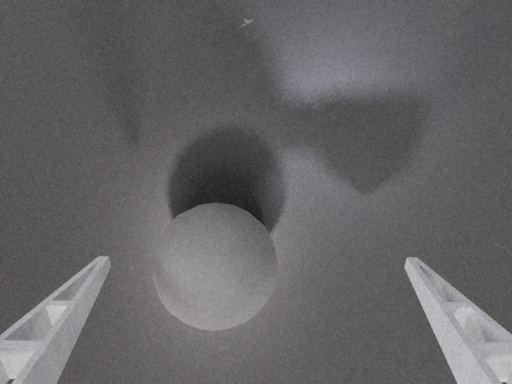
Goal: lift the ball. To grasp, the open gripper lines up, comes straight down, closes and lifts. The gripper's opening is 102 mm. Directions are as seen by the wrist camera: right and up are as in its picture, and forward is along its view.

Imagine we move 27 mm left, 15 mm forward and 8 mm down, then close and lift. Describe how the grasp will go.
It's held firmly, and lifts cleanly.

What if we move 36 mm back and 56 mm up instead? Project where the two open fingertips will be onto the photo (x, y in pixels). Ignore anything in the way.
[55, 63] and [461, 63]

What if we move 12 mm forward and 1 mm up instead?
[122, 253] and [392, 254]
